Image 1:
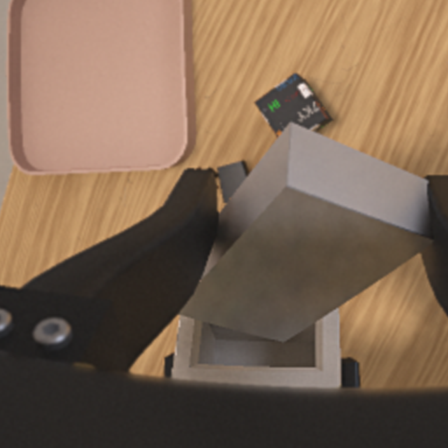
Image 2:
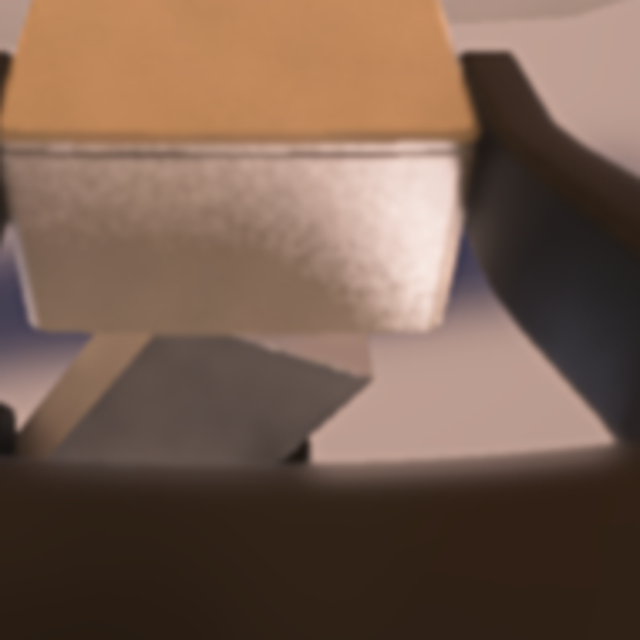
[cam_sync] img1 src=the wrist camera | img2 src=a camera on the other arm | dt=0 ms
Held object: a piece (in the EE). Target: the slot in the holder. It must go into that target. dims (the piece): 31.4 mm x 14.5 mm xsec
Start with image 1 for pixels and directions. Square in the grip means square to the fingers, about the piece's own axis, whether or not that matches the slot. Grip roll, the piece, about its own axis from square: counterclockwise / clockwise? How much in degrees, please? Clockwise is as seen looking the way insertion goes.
0°
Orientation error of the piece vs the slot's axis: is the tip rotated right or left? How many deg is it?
28° left
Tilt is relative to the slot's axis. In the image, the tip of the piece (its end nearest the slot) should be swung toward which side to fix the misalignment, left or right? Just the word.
right
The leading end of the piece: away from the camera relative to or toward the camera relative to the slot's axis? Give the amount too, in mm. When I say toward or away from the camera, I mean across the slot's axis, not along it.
4.6 mm away
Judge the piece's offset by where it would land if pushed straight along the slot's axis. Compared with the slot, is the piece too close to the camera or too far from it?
Too far
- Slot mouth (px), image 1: (257, 337)
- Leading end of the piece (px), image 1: (232, 303)
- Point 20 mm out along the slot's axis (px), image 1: (250, 309)
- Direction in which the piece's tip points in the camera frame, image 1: [-0.51, 0.58, 0.64]
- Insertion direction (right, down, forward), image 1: [-0.02, 0.67, 0.74]
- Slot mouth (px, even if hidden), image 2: (235, 242)
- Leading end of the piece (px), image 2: (275, 307)
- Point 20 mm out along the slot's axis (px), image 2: (235, 342)
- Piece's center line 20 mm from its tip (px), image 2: (204, 382)
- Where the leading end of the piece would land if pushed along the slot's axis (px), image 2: (278, 224)
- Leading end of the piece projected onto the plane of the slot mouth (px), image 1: (239, 326)
